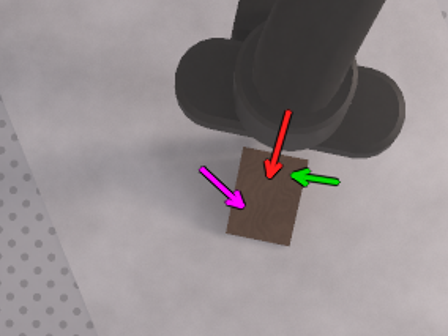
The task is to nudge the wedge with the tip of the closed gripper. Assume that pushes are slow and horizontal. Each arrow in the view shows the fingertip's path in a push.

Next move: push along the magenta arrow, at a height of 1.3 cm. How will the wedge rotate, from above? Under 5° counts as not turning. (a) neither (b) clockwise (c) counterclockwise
c
